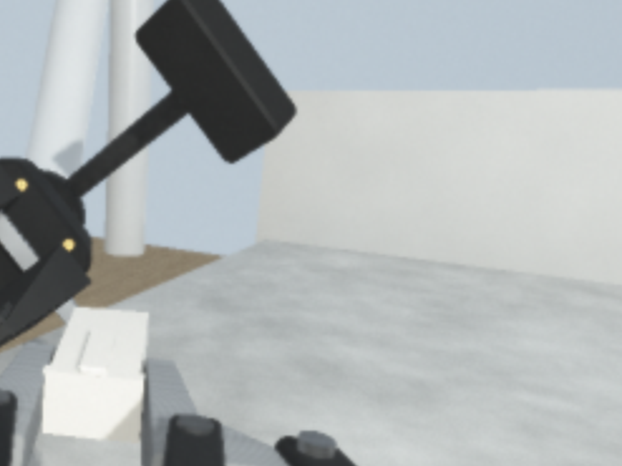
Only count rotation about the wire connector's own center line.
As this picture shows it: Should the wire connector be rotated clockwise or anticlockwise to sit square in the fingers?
Clockwise
